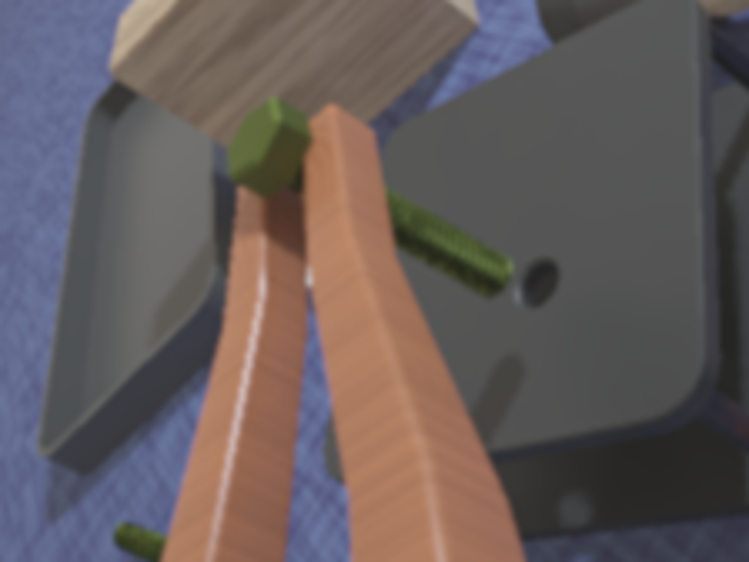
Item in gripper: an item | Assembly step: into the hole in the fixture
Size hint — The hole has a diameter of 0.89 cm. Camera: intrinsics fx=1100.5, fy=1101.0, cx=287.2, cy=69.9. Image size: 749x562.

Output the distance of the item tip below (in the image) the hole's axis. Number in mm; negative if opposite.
+2.9
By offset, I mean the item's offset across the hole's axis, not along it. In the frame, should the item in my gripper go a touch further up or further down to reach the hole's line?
up
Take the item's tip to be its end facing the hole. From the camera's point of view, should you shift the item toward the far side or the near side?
The far side
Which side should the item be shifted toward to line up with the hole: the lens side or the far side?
the far side
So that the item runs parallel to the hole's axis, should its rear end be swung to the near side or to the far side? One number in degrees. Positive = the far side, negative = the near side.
-1.3
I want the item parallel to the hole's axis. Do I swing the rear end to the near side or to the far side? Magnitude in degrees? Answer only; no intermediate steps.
1.3° to the near side
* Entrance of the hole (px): [536, 283]
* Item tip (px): [496, 277]
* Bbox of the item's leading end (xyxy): [480, 256, 513, 299]
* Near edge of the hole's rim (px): [551, 292]
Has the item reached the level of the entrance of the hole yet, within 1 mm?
No
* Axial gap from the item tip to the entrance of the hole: 11.2 mm
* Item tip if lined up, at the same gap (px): [492, 253]
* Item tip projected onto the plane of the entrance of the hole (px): [542, 307]
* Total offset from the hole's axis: 5.4 mm
